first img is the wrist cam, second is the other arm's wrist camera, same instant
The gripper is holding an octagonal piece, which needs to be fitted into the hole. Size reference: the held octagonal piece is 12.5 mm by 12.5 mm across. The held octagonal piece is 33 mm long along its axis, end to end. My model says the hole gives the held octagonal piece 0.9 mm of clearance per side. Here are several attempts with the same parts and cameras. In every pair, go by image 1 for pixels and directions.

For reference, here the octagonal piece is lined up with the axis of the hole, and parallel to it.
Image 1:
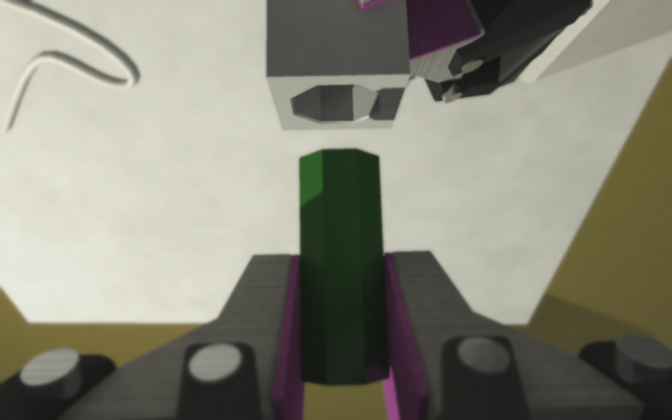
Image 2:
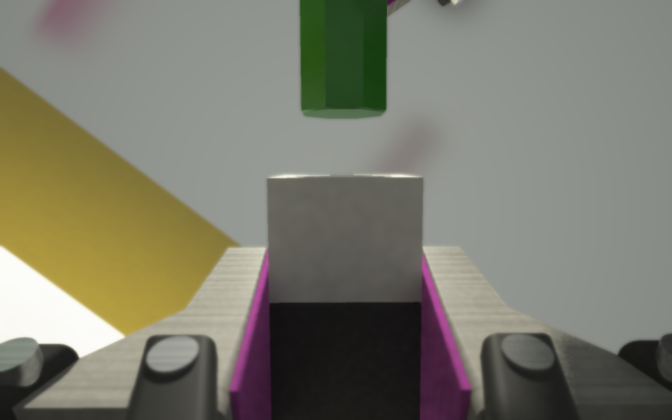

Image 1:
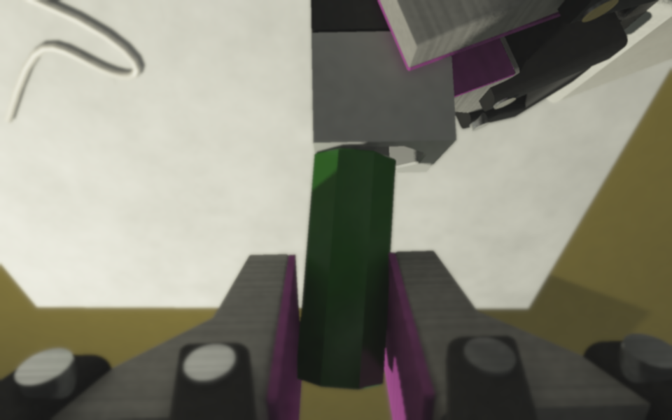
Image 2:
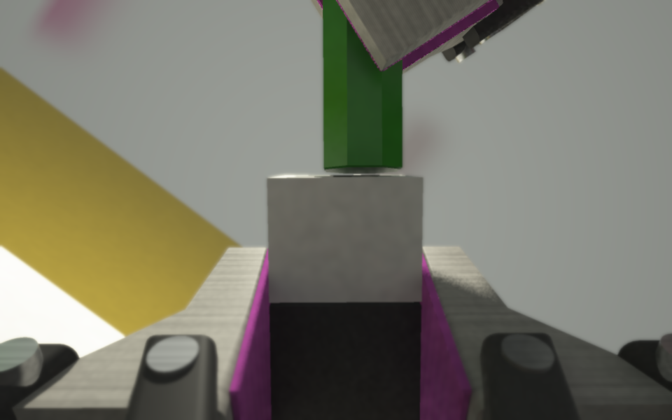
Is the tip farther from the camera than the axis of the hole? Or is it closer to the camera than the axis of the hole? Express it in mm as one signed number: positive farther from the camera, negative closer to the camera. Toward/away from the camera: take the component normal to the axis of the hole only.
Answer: -3.5
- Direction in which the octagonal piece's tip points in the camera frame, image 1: [0.07, -0.99, 0.14]

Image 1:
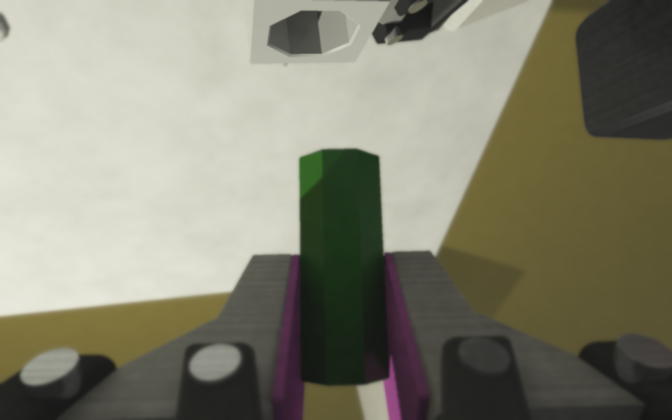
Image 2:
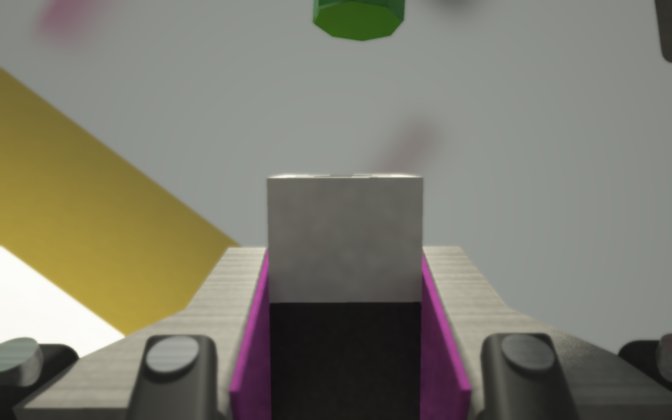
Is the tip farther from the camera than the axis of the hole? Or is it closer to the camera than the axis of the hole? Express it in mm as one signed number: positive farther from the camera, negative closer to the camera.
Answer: -1.7
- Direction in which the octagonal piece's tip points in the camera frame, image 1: [-0.02, -0.98, 0.19]

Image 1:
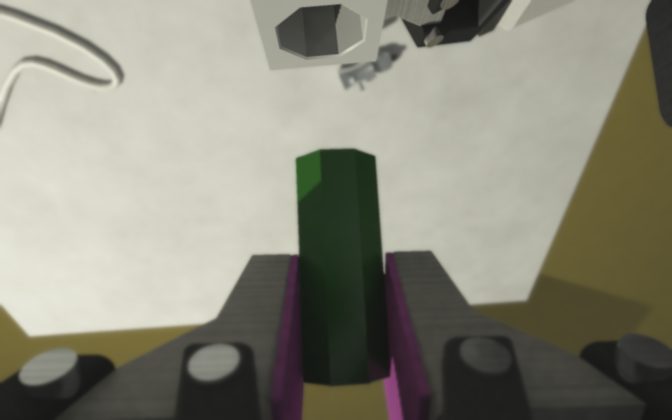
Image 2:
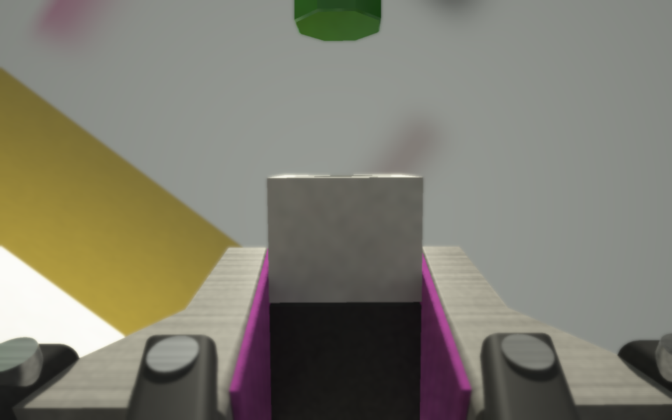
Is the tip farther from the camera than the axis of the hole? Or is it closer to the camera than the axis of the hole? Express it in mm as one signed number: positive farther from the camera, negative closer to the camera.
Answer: 0.7
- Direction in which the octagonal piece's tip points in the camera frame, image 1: [-0.05, -0.98, 0.19]
